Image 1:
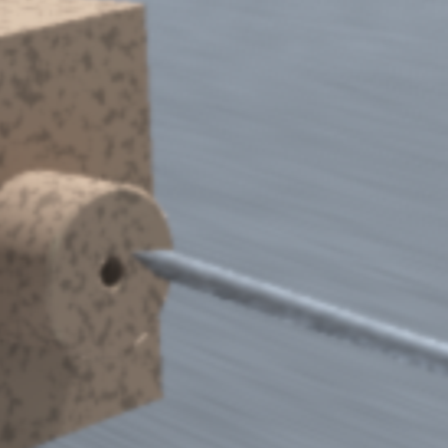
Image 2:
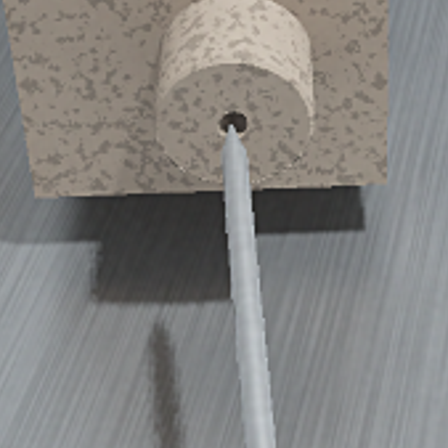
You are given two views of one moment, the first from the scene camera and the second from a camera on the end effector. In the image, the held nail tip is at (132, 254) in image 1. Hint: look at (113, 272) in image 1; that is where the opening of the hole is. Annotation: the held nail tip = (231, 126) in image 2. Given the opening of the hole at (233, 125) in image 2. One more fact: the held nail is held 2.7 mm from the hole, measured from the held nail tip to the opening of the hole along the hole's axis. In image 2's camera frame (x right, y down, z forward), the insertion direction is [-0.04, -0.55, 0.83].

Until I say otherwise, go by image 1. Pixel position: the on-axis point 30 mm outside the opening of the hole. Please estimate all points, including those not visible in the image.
(367, 323)
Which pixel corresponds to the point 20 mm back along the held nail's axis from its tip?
(311, 314)
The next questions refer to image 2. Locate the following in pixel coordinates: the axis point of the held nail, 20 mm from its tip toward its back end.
(247, 302)
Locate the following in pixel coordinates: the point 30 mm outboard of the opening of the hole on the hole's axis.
(227, 365)
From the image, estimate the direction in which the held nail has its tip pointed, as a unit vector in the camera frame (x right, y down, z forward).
[-0.11, -0.66, 0.74]
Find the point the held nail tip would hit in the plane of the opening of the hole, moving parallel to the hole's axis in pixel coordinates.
(231, 108)
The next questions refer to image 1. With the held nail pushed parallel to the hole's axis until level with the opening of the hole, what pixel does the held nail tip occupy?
(111, 249)
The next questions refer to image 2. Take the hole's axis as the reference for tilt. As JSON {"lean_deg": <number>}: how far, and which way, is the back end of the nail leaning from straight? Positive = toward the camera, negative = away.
{"lean_deg": -8}
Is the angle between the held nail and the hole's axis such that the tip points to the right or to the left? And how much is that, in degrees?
5° left
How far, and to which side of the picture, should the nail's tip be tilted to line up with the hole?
5° to the right
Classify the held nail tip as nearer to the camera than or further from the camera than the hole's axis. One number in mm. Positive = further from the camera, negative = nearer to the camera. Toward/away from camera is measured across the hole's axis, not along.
-2.0
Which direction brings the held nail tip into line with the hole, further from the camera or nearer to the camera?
further
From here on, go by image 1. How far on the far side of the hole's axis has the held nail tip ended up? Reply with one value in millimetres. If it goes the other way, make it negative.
-0.8
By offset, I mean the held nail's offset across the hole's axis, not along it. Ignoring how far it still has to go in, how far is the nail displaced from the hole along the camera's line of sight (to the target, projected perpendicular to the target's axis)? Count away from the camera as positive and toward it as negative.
-0.8 mm
